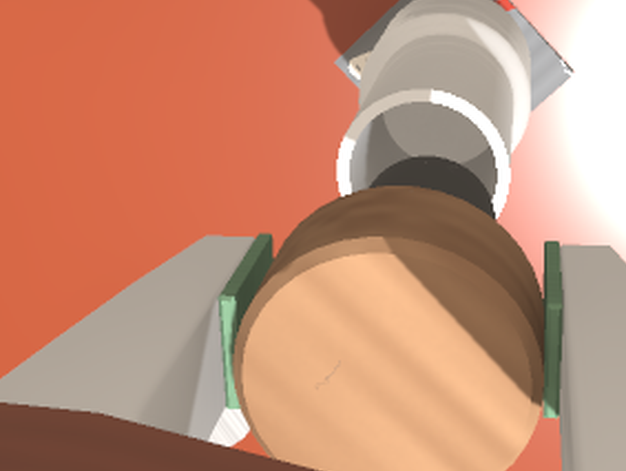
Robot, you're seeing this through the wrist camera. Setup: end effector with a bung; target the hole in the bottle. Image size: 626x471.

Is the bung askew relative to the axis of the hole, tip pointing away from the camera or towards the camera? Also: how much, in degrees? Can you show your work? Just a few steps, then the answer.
If it were straight, the bung would be seen about 19° from end-on
It's seen about 22° from end-on
Its rear end leans 22 - 19 = 3° away from the camera, so its tip points towards the camera
=> Towards, 3°
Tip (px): (428, 220)
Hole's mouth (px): (423, 174)
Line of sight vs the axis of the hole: 17°
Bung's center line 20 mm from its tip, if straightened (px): (412, 286)
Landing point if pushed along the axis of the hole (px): (442, 165)
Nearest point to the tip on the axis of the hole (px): (406, 231)
